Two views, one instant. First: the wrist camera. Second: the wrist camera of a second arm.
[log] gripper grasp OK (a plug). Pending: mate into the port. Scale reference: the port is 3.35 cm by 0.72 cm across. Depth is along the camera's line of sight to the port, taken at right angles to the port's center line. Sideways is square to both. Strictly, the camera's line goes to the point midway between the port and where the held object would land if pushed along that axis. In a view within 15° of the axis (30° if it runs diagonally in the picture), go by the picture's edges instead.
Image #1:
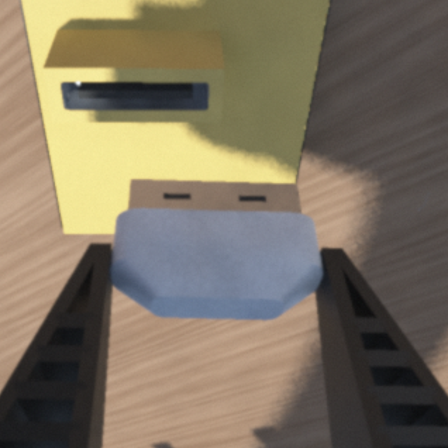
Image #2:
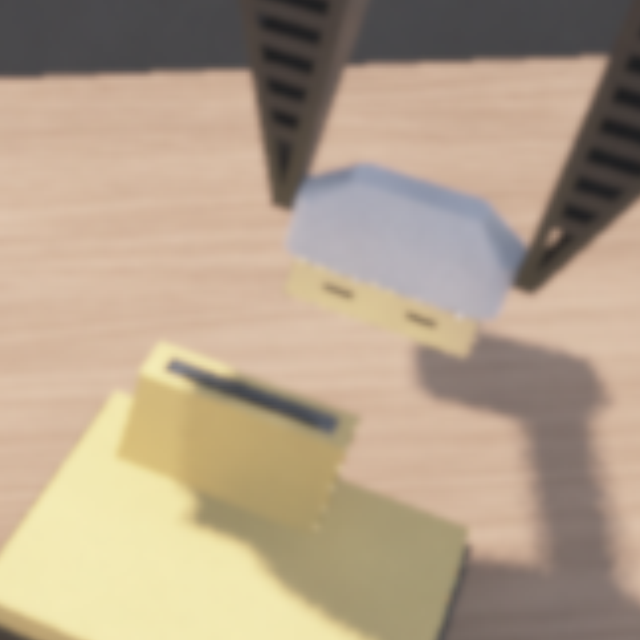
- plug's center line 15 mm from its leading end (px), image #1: (214, 251)
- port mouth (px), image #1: (135, 96)
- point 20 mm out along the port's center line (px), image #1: (130, 146)
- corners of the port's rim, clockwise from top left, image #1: (59, 81), (209, 82), (208, 110), (63, 110)
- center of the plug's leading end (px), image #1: (212, 191)
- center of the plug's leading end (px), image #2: (377, 315)
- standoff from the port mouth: 27 mm

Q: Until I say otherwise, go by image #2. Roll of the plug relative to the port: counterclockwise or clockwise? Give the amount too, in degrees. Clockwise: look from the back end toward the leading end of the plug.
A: 1.4° clockwise
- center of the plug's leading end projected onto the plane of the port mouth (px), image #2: (329, 440)

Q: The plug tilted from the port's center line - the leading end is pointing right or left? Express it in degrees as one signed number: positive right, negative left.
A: 1.4

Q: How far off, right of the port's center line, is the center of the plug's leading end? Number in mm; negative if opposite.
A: 16

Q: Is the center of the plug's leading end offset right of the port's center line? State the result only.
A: yes

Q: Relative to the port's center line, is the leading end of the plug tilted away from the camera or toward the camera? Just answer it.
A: away

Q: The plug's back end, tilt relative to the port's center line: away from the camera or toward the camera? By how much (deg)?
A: 9.0° toward
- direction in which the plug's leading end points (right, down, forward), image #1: [0.01, -0.80, 0.61]
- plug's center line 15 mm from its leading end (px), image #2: (400, 248)

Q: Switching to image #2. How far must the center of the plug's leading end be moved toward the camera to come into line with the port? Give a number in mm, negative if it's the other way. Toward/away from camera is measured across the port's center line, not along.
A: -7
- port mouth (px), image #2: (250, 394)
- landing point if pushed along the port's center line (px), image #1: (207, 118)

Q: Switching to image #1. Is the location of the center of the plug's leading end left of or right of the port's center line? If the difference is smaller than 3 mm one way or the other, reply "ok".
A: right

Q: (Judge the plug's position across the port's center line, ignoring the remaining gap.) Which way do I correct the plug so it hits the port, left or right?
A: left
